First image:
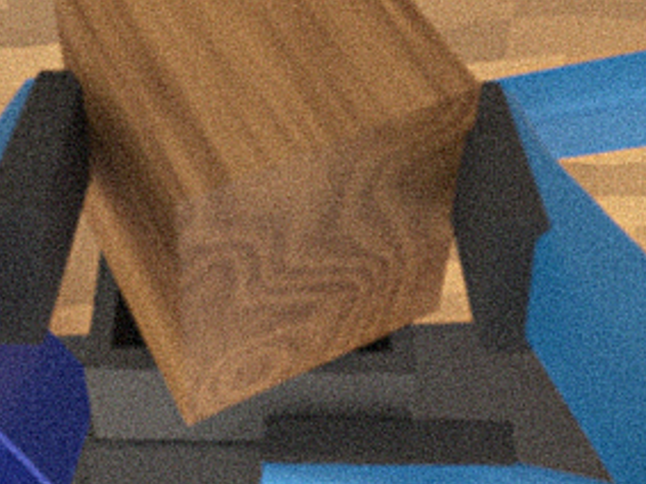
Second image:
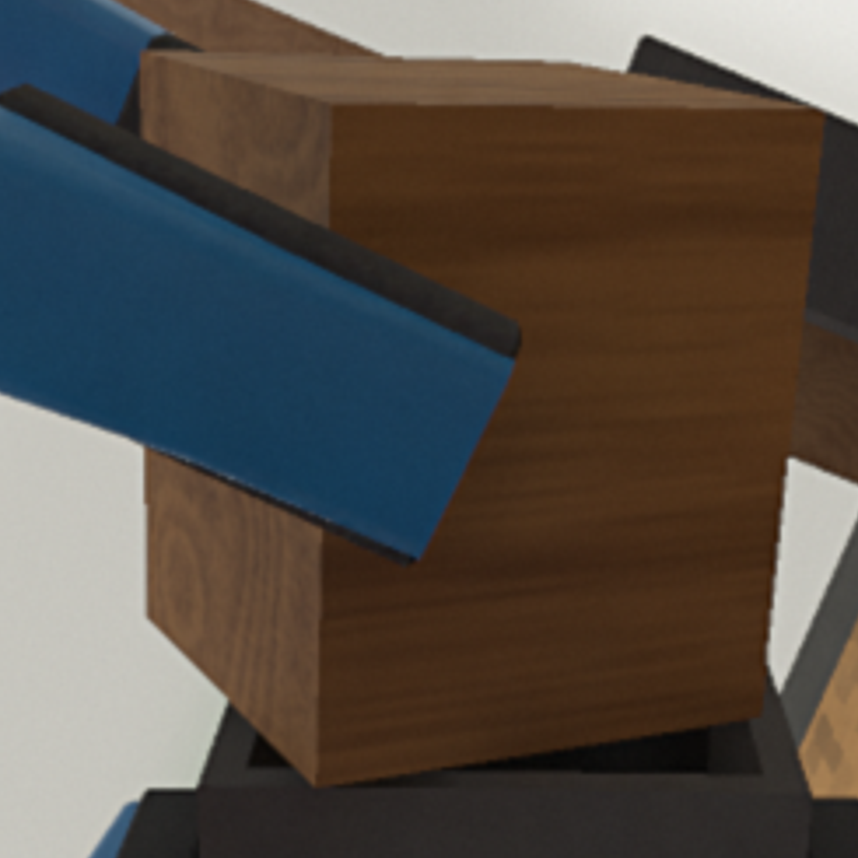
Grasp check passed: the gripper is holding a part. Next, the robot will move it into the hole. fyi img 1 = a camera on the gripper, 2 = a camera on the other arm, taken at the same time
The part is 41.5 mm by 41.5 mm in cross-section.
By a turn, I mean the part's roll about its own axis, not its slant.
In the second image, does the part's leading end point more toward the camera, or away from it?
Away
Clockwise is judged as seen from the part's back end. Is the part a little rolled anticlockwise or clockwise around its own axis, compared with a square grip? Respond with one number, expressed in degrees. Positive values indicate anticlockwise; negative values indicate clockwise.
28
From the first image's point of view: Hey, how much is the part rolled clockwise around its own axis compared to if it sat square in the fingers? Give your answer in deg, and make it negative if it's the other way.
-28
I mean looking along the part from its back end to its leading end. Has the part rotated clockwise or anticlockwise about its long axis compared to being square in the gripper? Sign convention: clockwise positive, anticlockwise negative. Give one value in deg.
-28
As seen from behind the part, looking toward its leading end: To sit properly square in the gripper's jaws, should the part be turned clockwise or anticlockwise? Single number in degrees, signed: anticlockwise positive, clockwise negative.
-28
